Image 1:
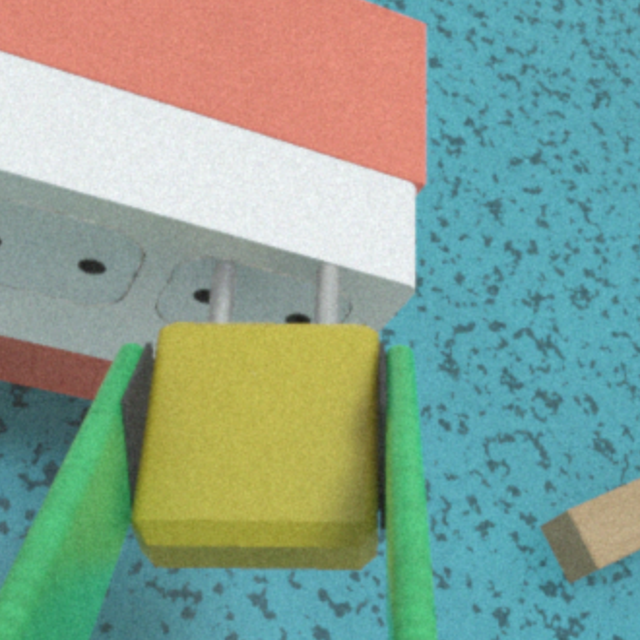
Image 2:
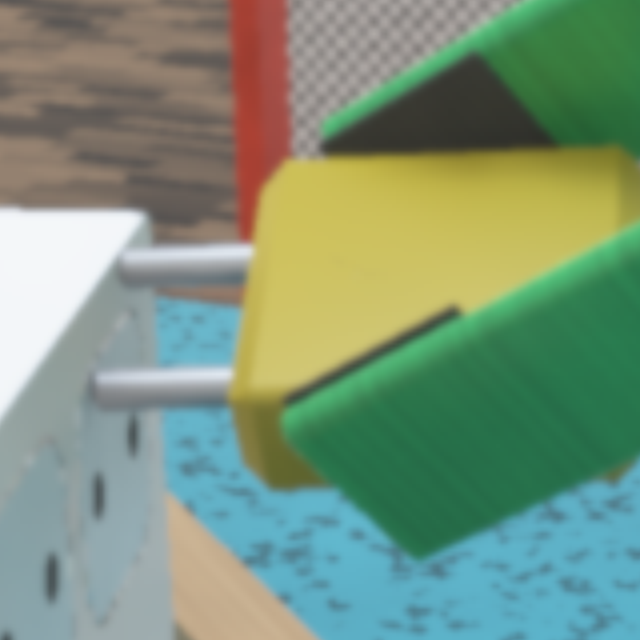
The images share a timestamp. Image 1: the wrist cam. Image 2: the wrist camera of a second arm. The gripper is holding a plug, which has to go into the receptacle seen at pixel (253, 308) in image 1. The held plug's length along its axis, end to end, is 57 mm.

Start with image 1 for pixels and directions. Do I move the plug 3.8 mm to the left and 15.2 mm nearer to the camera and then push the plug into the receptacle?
No. That move goes the wrong way. Swing the plug's back end 4 deg further from the camera, pivoting on its tip. Turn it 25 deg clockwise, as seen from its back end. Shift the plug 3.8 mm to the left and 15.2 mm further from the camera. Then slide it straight in.
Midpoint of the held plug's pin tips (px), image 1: [277, 268]
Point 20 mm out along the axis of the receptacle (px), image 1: [244, 399]
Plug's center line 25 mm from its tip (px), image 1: [268, 383]
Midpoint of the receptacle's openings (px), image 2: [116, 465]
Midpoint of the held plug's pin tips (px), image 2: [108, 328]
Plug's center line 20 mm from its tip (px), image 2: [295, 322]
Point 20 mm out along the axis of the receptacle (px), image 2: [298, 469]
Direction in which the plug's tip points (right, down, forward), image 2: [-0.99, 0.01, 0.12]
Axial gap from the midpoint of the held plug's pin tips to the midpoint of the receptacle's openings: 0.4 mm
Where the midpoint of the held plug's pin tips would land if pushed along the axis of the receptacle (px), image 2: [105, 328]
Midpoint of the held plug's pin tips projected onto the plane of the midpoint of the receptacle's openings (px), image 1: [277, 267]
